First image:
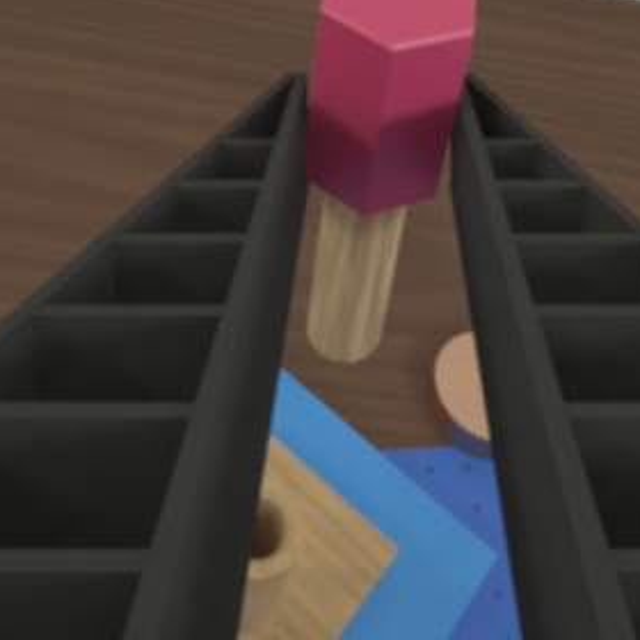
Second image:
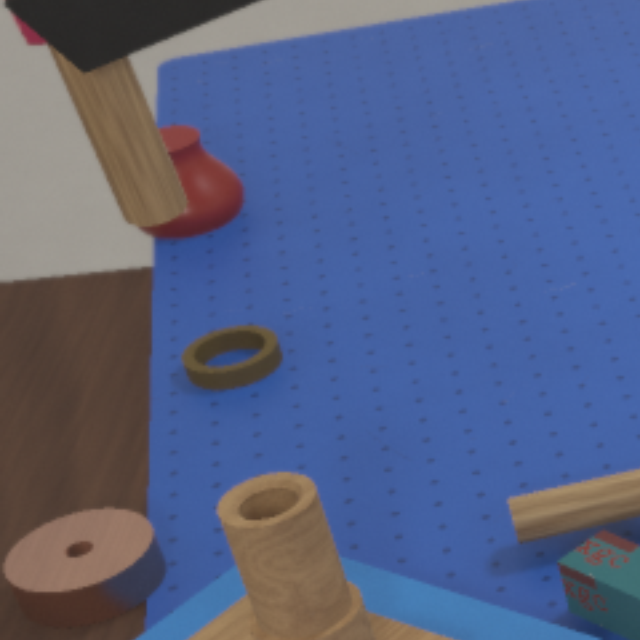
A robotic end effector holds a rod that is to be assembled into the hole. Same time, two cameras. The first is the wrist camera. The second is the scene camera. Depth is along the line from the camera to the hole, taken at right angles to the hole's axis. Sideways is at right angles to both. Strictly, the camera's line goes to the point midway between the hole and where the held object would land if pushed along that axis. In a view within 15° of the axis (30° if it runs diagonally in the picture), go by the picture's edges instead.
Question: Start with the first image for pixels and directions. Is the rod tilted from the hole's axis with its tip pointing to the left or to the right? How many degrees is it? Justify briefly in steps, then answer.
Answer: Tip at x=343, y=329
50 mm back along its center line: x=379, y=117
If it were straight, that would be at x=427, y=127
The difference has a component of 47.8 px to the left
At about 7.28 px/mm, that's 47.8 / 7.28 = 6.6 mm
Its top leans asin(6.6 / 50) = 8° that way, so its tip points to the right
=> Right, 8°
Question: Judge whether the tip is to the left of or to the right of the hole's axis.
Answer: Right
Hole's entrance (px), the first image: x=257, y=524
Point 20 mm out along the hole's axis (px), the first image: x=275, y=479
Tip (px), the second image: x=155, y=208
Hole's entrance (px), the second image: x=266, y=499
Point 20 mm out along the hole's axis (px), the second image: x=239, y=420
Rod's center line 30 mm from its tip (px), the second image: x=97, y=72
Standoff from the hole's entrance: 68.4 mm
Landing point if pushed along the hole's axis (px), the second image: x=256, y=495
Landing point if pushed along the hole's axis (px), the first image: x=267, y=513
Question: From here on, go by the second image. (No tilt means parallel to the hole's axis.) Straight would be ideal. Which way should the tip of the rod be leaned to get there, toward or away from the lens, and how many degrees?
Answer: Toward the lens, 7°
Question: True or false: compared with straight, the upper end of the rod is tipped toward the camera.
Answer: True
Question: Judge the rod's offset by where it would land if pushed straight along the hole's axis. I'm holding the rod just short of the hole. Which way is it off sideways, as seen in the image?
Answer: Left.
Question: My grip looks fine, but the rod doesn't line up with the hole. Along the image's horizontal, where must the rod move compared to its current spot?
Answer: To the right of it.
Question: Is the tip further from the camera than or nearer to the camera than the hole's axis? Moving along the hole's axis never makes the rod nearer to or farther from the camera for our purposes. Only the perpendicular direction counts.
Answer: Further
